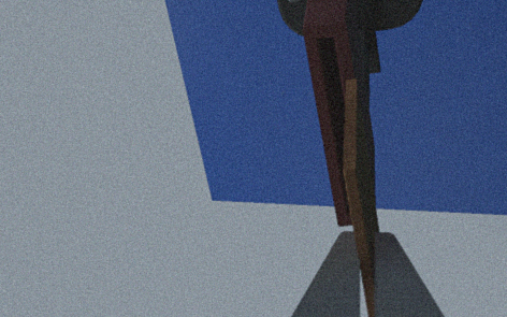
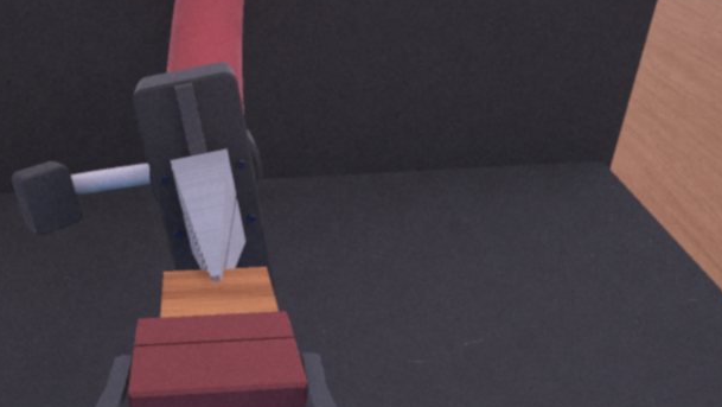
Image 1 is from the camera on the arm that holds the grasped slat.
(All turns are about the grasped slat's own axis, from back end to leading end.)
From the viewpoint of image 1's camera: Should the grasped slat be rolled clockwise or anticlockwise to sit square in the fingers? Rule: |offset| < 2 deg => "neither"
clockwise

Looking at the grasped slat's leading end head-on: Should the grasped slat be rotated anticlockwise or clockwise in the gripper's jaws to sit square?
anticlockwise

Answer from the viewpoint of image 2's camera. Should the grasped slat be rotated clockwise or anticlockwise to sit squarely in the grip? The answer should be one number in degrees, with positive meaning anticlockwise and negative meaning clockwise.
9.9
